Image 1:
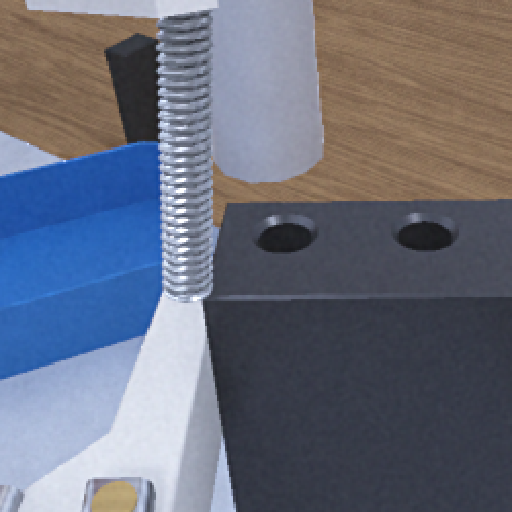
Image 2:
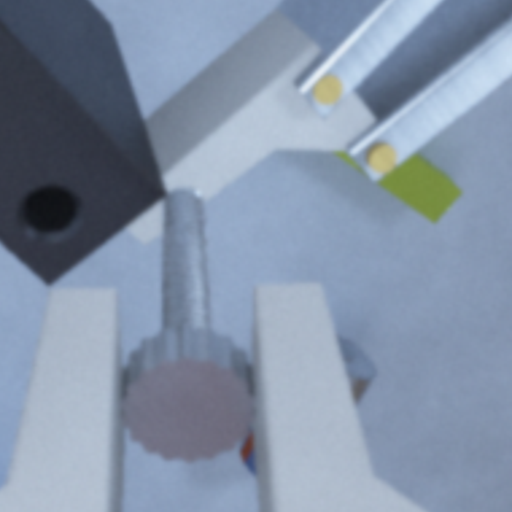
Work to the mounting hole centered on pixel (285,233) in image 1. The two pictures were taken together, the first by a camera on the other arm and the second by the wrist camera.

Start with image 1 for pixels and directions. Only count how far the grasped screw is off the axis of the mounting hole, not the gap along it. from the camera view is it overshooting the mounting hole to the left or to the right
to the left

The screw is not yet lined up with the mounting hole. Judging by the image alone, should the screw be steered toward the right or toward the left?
Toward the right

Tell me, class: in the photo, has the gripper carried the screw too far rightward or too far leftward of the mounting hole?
It has carried it too far leftward.

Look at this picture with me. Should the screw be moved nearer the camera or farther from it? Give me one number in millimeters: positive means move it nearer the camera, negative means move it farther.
-12.6 mm

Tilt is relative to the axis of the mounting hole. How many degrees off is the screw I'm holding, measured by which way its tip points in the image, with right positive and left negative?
-7°

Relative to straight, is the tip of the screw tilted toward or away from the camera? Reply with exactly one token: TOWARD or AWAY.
TOWARD

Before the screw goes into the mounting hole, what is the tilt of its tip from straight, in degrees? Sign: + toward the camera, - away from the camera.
+6°
